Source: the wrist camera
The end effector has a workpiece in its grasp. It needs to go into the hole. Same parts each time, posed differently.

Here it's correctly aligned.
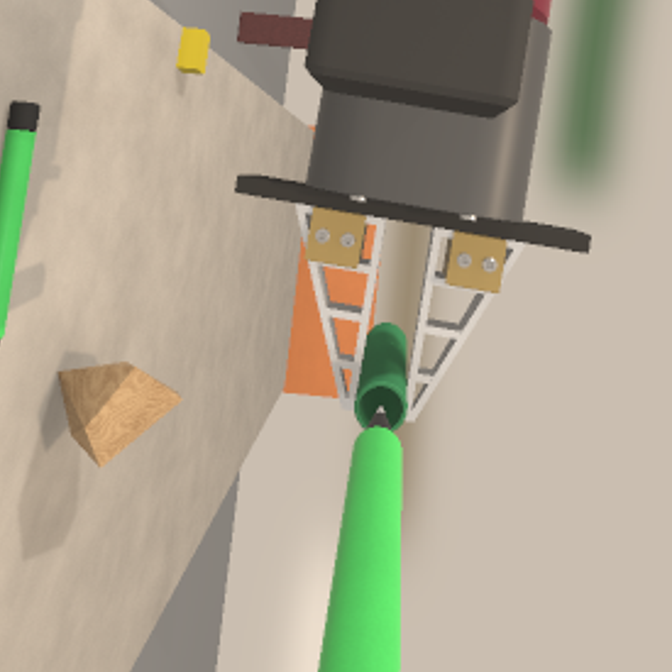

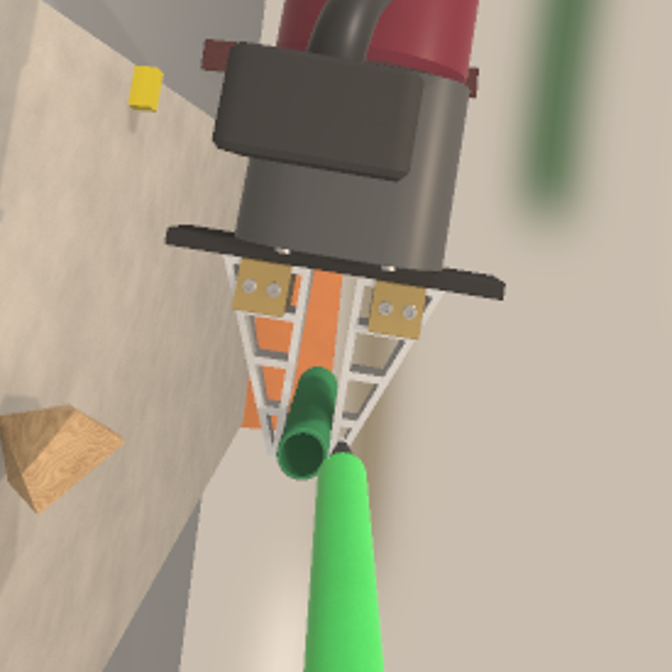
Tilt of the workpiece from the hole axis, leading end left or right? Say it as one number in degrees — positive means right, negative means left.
-2
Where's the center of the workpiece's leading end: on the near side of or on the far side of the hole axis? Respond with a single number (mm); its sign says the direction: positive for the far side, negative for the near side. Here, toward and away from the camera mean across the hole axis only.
-10
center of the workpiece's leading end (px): (341, 438)
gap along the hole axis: 9 mm

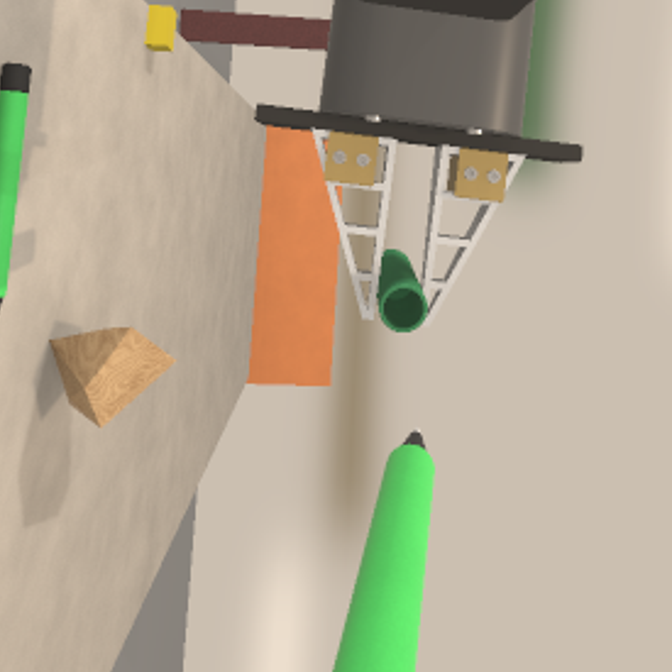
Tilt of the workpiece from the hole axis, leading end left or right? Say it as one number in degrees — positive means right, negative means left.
9
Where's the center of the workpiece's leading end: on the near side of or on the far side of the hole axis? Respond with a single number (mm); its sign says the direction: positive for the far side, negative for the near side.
30
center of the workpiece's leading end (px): (417, 428)
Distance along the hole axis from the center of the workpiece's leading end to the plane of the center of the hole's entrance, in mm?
Hard to tell at this size: about 1 to 25 mm. A closer look would settle it.

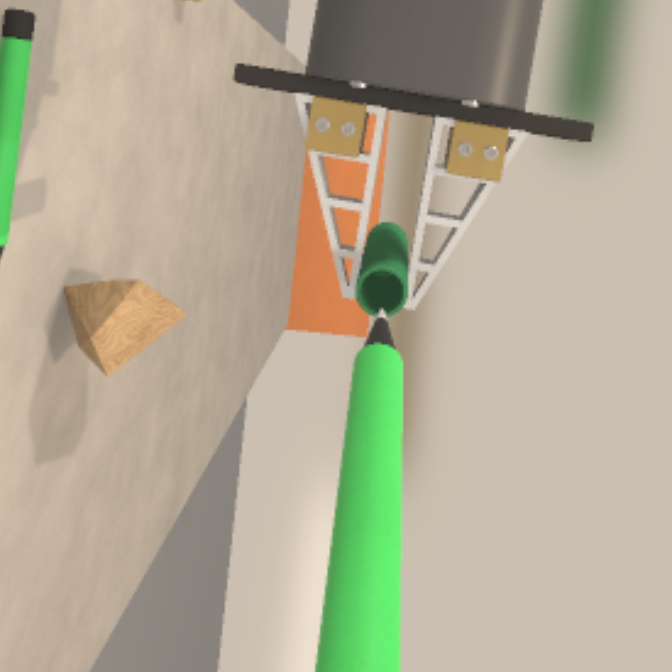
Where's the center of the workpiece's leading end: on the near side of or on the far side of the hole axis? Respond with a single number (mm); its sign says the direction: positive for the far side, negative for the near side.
4
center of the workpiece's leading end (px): (381, 310)
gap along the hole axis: 5 mm

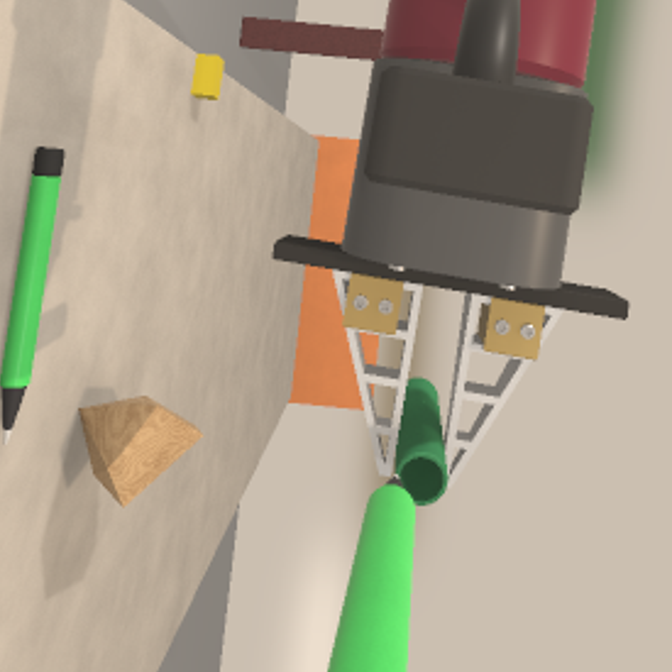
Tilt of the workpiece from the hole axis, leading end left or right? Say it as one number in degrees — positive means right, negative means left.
2
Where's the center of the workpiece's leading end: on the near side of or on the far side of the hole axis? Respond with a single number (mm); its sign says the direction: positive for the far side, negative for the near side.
-2
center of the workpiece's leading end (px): (395, 476)
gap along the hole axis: 2 mm

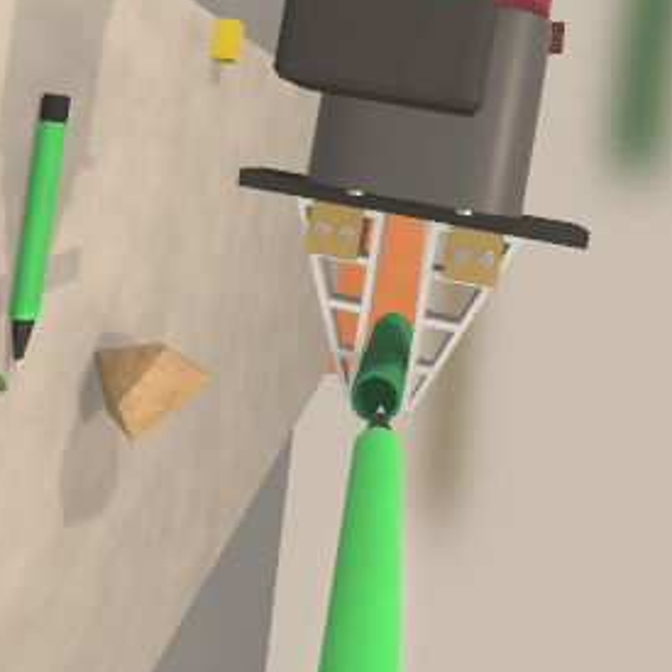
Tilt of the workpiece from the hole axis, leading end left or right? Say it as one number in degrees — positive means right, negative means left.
-4
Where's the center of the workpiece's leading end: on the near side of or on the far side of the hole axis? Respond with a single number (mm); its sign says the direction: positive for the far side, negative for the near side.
1
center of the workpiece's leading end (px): (380, 408)
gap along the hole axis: 4 mm

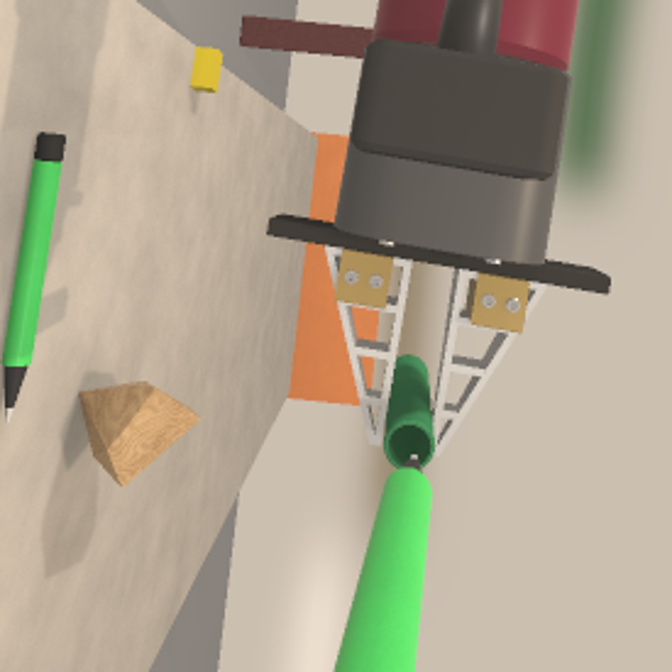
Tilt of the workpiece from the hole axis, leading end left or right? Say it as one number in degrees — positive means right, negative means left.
4
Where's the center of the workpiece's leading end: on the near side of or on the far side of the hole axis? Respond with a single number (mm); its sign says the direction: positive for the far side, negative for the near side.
-1
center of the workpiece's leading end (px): (414, 456)
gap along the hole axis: 9 mm

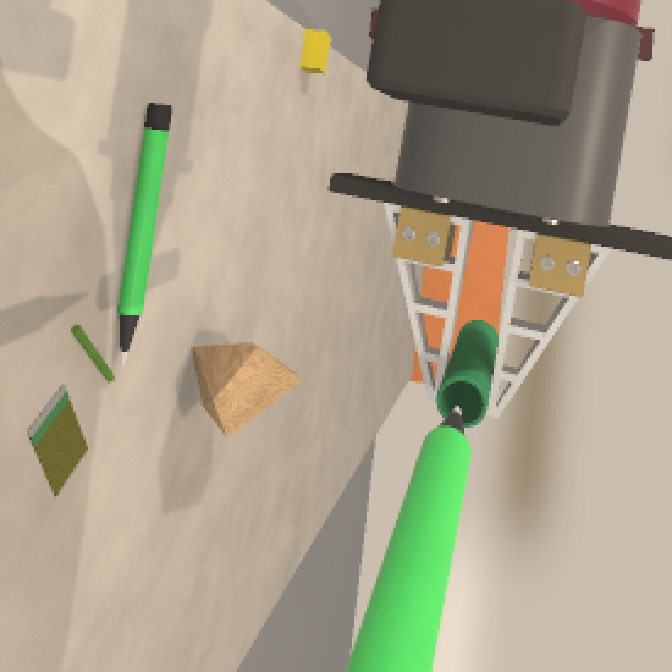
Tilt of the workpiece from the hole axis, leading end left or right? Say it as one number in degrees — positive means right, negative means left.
0
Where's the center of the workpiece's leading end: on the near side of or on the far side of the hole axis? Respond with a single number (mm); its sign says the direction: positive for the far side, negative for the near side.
-2
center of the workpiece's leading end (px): (457, 408)
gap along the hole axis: 10 mm
